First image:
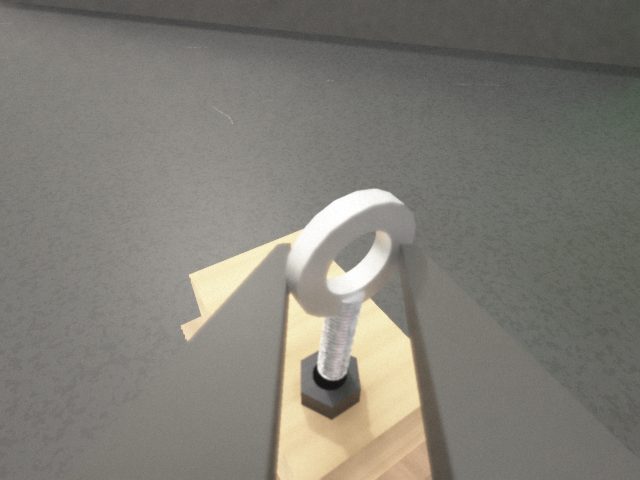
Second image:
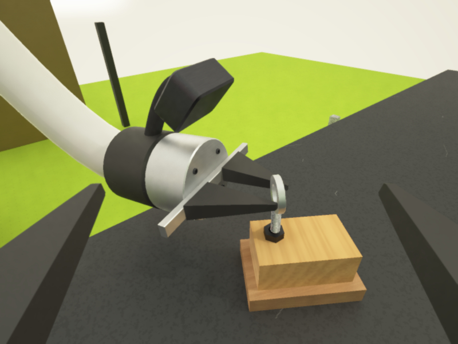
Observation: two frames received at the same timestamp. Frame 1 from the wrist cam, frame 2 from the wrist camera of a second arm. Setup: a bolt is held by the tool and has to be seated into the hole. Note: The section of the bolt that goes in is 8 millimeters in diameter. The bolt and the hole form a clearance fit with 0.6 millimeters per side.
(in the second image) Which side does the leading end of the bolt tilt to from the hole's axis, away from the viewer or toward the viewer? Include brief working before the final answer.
If it were straight, the bolt would be seen about 44° from end-on
It's seen about 39° from end-on
Its upper end leans 44 - 39 = 5° toward the viewer, so its leading end points away from the viewer
=> Away

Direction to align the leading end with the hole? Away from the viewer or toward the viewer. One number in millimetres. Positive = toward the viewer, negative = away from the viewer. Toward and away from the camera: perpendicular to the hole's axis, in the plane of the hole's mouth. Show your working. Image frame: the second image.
The second image: leading end at (275, 229), hole at (274, 229)
The first image: leading end at (332, 367), hole at (329, 374)
Let g be the gap along the axis, d the offset away from the second image's camera, and s the offset to the right in the second image
s ≈ 1.0 mm
In the second image it looks 0.2 mm out along the axis: 0.7 g + 0.72 d = 0.2
In the first image it looks 0.6 mm across the axis (right is positive): -0.96 d - 0.29 s = 0.6
Solving: g = 1.2 mm, d = -0.9 mm
=> -0.9

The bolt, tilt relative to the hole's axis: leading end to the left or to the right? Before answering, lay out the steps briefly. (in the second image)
Leading end at (275, 229)
50 mm back along its center line: (278, 183)
If it were straight, that would be at (280, 180)
The difference has a component of 1.9 px to the left
At about 1.43 px/mm, that's 1.9 / 1.43 = 1.3 mm
Its upper end leans asin(1.3 / 50) = 1° that way, so its leading end points to the right
=> Right
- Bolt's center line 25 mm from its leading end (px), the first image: (343, 304)
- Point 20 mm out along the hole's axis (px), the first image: (330, 326)
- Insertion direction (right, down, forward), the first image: [0.00, 0.78, 0.62]
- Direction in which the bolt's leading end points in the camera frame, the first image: [-0.09, 0.78, 0.62]
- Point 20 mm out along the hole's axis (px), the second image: (275, 211)
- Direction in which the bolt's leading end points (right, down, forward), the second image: [0.07, 0.78, 0.62]
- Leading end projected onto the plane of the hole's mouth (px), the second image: (275, 230)
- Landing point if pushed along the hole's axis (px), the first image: (332, 369)
